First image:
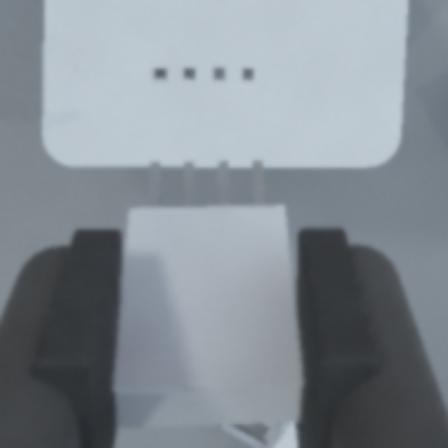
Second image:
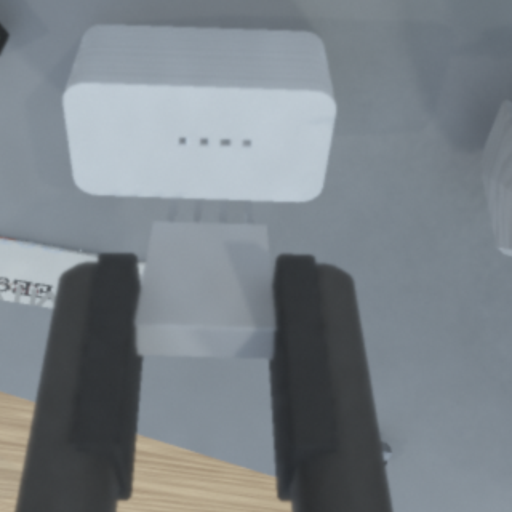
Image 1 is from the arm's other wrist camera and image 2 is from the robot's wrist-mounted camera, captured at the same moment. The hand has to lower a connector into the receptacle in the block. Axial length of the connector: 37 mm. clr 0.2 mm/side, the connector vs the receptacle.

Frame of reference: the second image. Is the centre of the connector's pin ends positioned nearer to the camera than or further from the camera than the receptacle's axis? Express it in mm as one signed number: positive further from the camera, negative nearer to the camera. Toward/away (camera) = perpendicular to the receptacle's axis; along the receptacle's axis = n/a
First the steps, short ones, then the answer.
The second image: leading end at (211, 203), receptacle at (214, 142)
The first image: leading end at (206, 165), receptacle at (204, 74)
Let g be the gap along the axis, d the offset away from the second image's camera, and s the offset to the right in the second image
s ≈ -0.3 mm
In the second image it looks 12.3 mm out along the axis: 0.68 g + 0.73 d = 12.3
In the first image it looks 12.8 mm out along the axis: 0.41 g - 0.91 d - 0.04 s = 12.8
Solving: g = 22.4 mm, d = -4.0 mm
Final answer: -4.0

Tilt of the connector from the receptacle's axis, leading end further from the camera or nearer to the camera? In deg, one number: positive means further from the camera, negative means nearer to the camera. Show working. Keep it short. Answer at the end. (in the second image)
If it were straight, the connector would be seen about 48° from end-on
It's seen about 34° from end-on
Its back end leans 48 - 34 = 14° nearer to the camera, so its leading end points further from the camera
Final answer: 14
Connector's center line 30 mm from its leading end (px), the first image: (208, 350)
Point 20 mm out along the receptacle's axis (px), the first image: (205, 132)
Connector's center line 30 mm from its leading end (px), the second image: (206, 309)
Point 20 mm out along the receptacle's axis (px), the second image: (212, 207)
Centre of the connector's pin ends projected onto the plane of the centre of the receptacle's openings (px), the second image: (213, 130)
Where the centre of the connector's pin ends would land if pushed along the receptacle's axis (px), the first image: (205, 96)

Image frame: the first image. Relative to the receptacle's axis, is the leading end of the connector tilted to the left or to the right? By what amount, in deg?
0°

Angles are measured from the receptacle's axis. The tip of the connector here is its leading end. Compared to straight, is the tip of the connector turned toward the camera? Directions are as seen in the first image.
Yes

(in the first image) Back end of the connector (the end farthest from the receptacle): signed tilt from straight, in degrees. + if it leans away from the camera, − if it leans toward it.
14°
